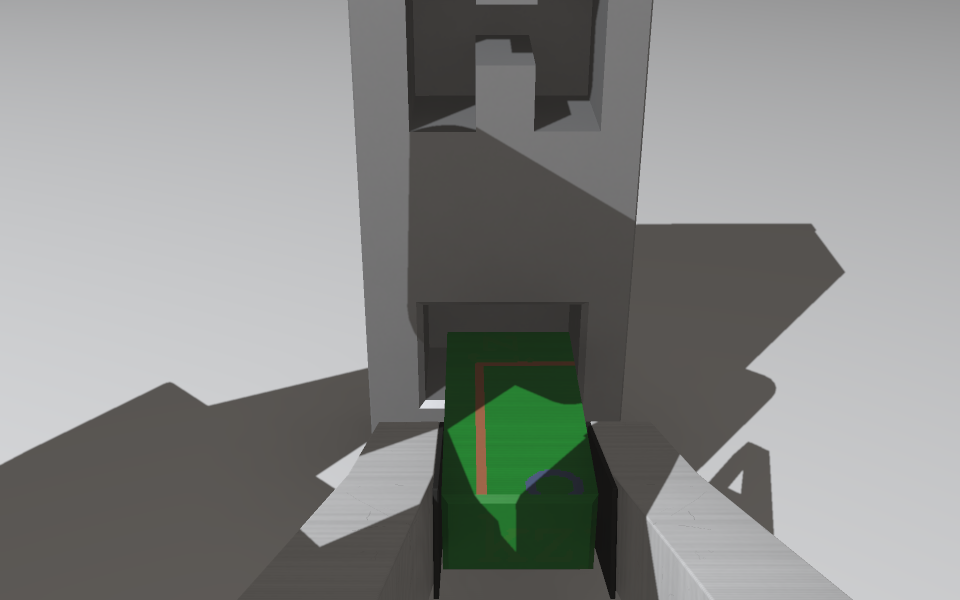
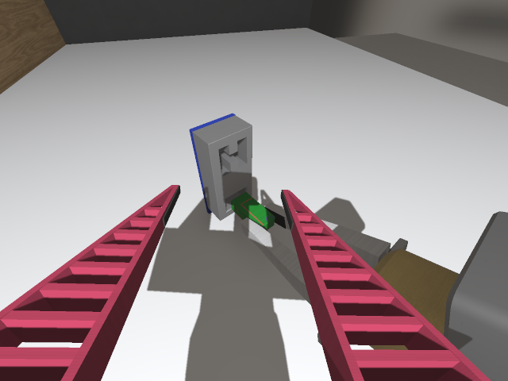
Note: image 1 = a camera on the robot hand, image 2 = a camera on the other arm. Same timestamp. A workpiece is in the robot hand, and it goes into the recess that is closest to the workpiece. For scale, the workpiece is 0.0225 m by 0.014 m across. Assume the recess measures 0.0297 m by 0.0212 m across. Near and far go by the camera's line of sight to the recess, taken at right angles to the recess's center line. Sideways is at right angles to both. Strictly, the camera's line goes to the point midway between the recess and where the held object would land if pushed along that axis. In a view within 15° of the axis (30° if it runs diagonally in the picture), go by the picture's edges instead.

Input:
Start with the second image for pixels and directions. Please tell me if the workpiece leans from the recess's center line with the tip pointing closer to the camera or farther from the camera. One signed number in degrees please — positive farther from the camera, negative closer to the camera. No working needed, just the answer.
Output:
0
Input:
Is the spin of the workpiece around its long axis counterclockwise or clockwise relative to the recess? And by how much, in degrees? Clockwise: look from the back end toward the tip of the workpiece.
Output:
0 degrees
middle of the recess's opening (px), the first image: x=501, y=356
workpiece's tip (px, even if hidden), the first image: x=507, y=362
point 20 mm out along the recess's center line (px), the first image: x=504, y=415
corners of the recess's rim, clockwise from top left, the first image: x=422, y=307, x=582, y=307, x=576, y=403, x=425, y=403
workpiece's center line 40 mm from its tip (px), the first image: x=516, y=495
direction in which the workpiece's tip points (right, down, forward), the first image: [0.00, -0.46, 0.89]
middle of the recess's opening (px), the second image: x=236, y=199
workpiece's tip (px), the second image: x=238, y=200
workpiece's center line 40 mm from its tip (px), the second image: x=261, y=221
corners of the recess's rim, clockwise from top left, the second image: x=225, y=199, x=246, y=187, x=246, y=199, x=227, y=211
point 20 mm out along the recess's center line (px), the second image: x=247, y=209
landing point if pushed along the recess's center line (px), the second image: x=237, y=199
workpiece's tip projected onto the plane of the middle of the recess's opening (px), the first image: x=507, y=356
